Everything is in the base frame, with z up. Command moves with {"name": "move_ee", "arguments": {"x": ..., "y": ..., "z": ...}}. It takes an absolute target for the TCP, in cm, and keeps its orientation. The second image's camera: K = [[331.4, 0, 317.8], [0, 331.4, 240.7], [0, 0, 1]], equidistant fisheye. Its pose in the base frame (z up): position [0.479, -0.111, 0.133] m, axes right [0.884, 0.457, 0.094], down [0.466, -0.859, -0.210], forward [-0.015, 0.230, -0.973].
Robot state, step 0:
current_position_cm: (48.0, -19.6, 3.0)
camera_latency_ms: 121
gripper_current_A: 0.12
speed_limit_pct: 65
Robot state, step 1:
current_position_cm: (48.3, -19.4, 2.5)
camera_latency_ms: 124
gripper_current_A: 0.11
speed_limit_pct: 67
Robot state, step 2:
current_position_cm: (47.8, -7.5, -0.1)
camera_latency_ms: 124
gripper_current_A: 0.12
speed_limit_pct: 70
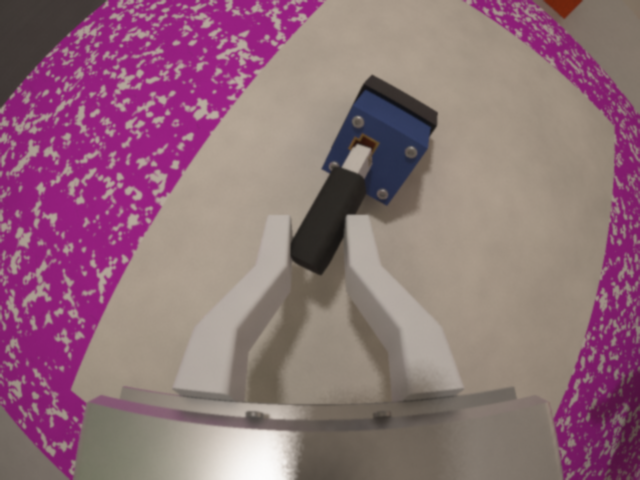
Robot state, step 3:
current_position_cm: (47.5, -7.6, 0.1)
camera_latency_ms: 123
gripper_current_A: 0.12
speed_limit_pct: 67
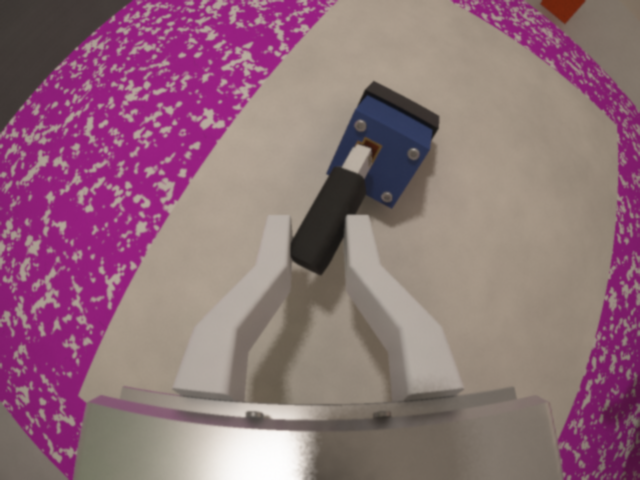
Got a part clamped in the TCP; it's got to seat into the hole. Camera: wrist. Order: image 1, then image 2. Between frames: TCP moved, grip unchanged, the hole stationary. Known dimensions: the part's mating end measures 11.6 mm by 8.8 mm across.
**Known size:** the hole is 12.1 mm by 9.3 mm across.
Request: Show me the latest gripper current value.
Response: 0.12 A
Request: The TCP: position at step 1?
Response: (48.3, -19.4, 2.5)
